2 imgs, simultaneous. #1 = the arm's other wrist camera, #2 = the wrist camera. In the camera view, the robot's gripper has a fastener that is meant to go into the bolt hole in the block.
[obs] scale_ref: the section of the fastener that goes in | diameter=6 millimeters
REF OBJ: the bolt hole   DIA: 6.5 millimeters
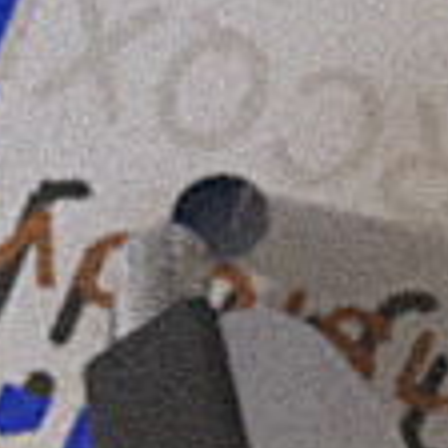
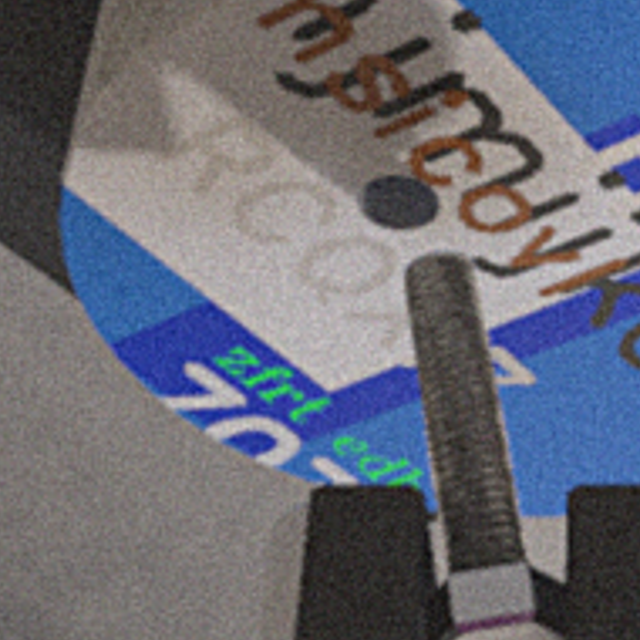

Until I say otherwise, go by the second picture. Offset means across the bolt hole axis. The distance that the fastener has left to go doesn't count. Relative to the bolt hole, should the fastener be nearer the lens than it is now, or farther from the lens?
Nearer
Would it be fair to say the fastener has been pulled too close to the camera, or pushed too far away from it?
pushed
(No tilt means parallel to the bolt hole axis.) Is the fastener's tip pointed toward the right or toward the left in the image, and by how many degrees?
Toward the left, 10.6°
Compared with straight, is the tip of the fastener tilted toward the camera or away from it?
The tip is tilted 2.5° toward the camera.
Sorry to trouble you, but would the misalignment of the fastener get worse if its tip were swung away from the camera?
No
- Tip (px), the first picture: (165, 260)
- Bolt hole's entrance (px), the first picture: (220, 217)
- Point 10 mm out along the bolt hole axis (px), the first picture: (244, 309)
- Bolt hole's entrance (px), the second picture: (398, 203)
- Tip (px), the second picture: (439, 271)
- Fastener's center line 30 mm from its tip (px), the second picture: (496, 617)
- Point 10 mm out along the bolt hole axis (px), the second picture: (390, 303)
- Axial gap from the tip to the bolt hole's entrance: 4.8 mm
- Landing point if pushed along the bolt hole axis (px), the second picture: (442, 224)
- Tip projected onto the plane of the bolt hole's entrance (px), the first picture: (156, 217)
